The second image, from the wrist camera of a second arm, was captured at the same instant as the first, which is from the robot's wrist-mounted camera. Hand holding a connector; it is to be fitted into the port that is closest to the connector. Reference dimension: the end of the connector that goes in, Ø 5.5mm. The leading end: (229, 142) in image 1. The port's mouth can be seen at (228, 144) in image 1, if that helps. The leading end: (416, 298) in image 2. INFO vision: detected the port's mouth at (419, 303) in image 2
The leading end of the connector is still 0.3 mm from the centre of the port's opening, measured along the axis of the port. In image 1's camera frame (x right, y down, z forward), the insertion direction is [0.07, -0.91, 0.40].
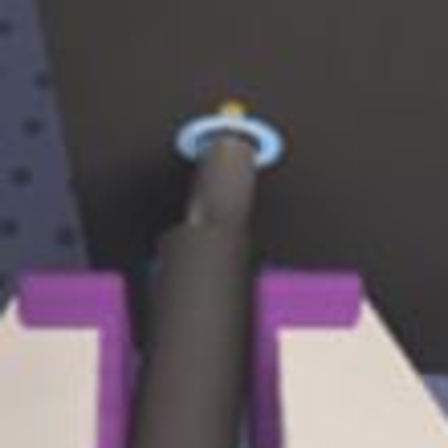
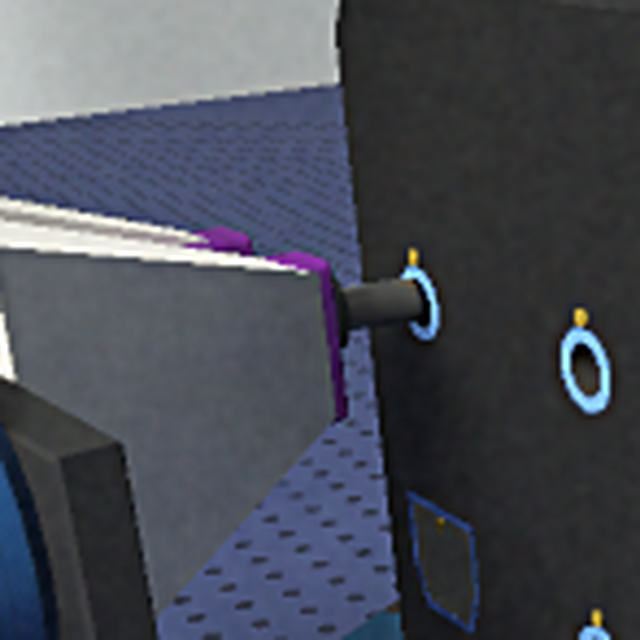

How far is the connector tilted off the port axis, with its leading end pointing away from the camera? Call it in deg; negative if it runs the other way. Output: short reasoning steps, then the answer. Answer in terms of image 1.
Leading end at (229, 142)
20 mm back along its center line: (197, 342)
If it were straight, that would be at (214, 347)
The difference has a component of 2.6 px towards the camera
At about 3.92 px/mm, that's 2.6 / 3.92 = 0.7 mm
Its tail end leans asin(0.7 / 20) = 2° that way, so its leading end points away from the camera
Answer: +2

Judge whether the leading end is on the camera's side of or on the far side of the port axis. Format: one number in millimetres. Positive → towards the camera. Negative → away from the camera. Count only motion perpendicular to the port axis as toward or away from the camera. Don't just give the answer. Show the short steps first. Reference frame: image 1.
Image 1: leading end at (229, 142), port at (228, 144)
Image 2: leading end at (416, 298), port at (419, 303)
Let g be the gap along the axis, d the offset away from image 1's camera, and s the offset to the right in image 1
s ≈ 0.0 mm
In image 1 it looks -0.1 mm out along the axis: 0.87 g + 0.49 d = -0.1
In image 2 it looks -0.7 mm across the axis (down is positive): 0.96 d + 0.29 s = -0.7
Solving: g = 0.3 mm, d = -0.7 mm
Answer: +0.7

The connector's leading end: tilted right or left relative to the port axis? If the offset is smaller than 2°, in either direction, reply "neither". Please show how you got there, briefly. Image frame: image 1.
Leading end at (229, 142)
20 mm back along its center line: (197, 342)
If it were straight, that would be at (214, 347)
The difference has a component of 17.3 px left
At about 11.76 px/mm, that's 17.3 / 11.76 = 1.5 mm
Its tail end leans asin(1.5 / 20) = 4° that way, so its leading end points right
Answer: Right
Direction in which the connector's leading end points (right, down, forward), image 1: [0.15, -0.89, 0.43]
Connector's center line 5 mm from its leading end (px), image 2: (380, 304)
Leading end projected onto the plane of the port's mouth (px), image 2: (418, 297)
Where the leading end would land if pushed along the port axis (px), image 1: (229, 140)

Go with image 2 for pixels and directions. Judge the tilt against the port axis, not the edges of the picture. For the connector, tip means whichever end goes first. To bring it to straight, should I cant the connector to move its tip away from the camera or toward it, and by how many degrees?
Tip away from the camera, 3°

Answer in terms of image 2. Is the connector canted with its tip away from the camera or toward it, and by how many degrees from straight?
Tip toward the camera, 3°

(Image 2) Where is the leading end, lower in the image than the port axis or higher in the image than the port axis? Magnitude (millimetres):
Higher, 0.7 mm
